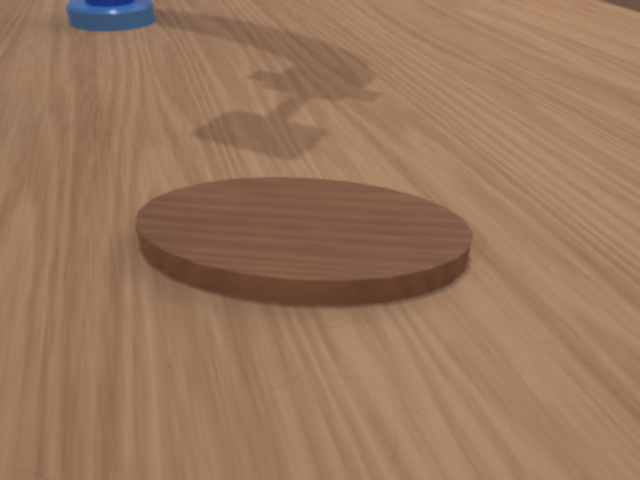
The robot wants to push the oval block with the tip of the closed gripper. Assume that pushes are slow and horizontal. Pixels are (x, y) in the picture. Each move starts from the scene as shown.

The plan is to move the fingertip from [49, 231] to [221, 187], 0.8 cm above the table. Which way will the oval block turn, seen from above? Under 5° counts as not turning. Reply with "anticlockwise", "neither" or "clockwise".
clockwise

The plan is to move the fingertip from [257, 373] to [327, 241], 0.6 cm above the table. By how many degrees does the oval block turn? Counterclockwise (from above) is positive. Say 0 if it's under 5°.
12

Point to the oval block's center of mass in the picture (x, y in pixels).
[302, 233]

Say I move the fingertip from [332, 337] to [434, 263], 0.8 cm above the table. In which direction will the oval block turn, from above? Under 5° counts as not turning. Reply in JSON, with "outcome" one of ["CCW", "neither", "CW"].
{"outcome": "CCW"}

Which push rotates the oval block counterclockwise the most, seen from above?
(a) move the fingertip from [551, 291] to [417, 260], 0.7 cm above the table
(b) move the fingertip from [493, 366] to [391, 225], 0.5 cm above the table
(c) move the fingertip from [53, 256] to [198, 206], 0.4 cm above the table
(b)

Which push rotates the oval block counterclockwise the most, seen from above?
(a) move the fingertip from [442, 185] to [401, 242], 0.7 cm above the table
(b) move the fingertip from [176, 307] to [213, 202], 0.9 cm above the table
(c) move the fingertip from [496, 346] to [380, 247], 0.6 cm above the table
(c)
